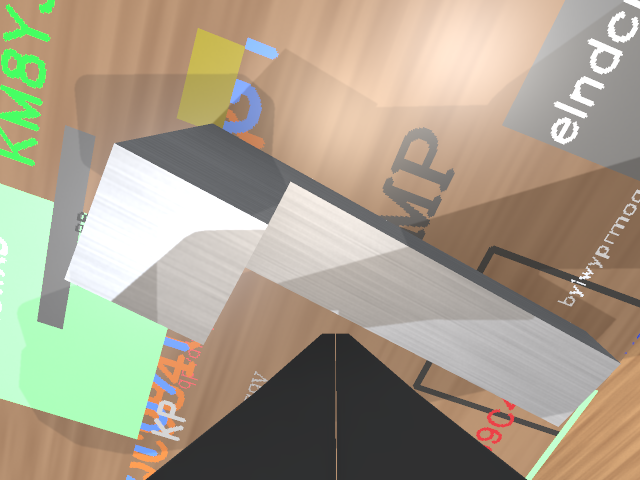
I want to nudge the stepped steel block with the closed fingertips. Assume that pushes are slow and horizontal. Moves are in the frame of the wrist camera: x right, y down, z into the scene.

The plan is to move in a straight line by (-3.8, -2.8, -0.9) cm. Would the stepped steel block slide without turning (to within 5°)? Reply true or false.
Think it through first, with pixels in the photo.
The push goes from (335, 349) to (182, 244).
In the photo, it goes mostly left.
The center of mass is at (347, 267). Projected to the push's height, it's at (348, 289).
The push's line passes below the center of mass.
Pushing left, below the center of mass, turns it clockwise.
Answer: false

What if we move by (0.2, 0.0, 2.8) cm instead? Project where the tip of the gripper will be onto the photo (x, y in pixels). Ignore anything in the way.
(337, 326)

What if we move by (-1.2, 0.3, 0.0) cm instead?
(291, 361)
